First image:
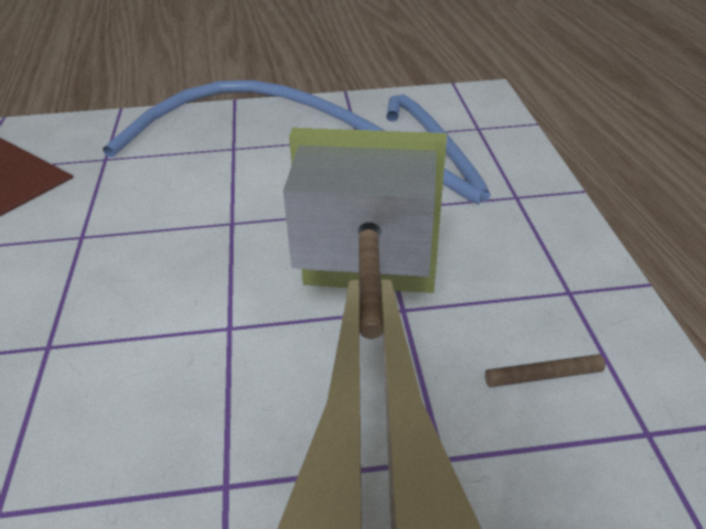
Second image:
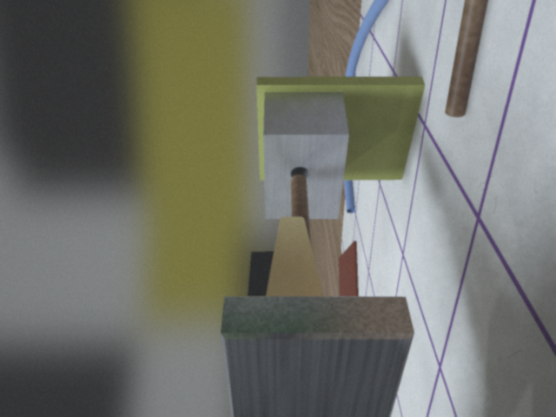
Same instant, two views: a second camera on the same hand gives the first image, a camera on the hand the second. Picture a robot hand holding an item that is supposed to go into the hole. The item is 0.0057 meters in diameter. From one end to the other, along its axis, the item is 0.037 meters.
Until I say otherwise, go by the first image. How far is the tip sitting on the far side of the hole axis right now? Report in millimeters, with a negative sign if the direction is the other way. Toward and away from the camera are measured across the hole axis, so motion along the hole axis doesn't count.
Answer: -0.6
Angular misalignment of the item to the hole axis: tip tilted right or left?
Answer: left
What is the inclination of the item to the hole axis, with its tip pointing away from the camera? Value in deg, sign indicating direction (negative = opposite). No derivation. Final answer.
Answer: 1
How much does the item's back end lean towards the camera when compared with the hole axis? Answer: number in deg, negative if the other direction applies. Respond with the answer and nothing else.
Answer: 1
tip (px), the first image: [368, 237]
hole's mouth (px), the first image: [369, 231]
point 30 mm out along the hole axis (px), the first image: [358, 304]
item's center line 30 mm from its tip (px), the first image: [370, 312]
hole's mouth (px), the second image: [299, 173]
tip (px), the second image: [298, 180]
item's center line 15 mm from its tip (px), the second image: [299, 207]
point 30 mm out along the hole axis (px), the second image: [302, 238]
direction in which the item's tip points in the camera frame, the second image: [0.00, -0.65, 0.76]
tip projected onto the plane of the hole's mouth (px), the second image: [298, 173]
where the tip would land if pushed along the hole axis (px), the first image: [369, 229]
